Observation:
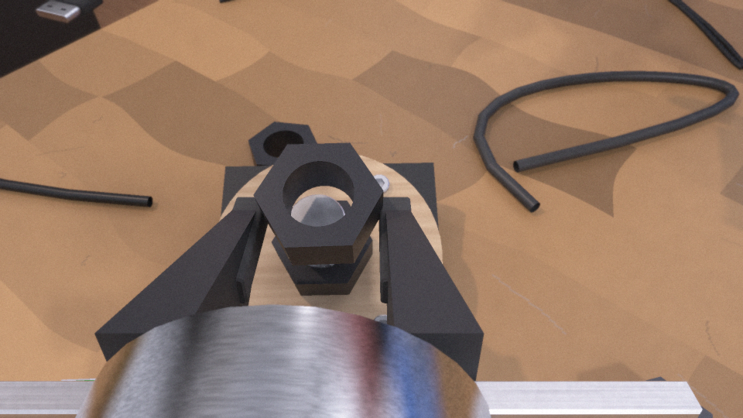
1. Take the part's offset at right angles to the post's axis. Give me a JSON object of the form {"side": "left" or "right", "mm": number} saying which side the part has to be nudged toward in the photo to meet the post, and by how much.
{"side": "left", "mm": 2.0}
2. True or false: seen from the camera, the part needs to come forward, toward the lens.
False
